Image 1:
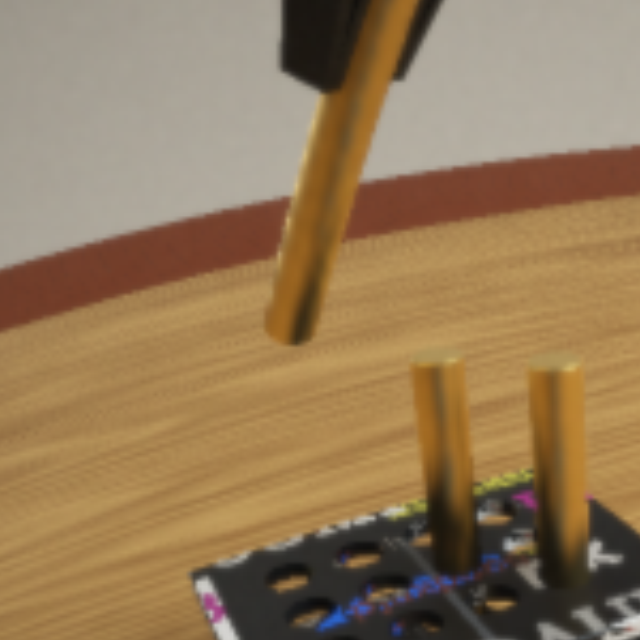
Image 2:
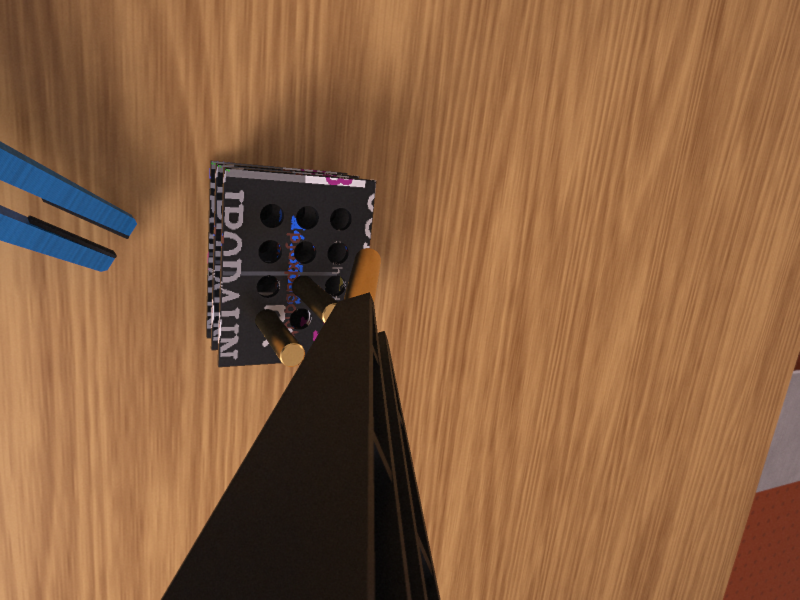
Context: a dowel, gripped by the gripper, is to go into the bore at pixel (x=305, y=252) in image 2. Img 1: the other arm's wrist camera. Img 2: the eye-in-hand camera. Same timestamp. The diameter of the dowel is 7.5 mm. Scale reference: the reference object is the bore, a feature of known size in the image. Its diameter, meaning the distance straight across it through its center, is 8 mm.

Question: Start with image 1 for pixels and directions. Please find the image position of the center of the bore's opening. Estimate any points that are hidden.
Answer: (385, 586)
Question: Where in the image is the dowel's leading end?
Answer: (288, 330)
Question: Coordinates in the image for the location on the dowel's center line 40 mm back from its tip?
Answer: (361, 65)
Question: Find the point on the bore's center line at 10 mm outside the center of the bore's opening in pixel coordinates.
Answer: (376, 528)
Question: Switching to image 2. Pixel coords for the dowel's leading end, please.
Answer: (368, 259)
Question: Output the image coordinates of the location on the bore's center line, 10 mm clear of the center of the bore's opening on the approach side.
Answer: (313, 258)
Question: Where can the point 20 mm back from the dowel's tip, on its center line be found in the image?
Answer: (361, 290)
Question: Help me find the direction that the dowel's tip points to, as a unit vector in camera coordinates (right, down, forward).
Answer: [0.03, -0.45, 0.89]
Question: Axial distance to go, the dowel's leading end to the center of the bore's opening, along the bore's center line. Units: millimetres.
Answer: 40.5 mm
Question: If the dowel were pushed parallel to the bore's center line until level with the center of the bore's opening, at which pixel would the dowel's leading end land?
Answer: (323, 234)
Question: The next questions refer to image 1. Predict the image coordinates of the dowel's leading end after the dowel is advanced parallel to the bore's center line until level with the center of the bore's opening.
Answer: (332, 581)
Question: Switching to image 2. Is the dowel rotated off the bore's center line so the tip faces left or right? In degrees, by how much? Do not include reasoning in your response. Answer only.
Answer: right, 27 deg
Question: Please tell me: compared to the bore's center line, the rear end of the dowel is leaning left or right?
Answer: left
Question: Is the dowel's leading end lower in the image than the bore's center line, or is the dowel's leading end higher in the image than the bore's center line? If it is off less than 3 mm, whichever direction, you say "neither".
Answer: higher
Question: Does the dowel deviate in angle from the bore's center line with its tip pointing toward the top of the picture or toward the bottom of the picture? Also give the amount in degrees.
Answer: up, 9 deg
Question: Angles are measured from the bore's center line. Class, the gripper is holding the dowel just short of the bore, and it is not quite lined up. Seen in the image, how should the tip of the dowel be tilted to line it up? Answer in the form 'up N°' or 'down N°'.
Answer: down 9°
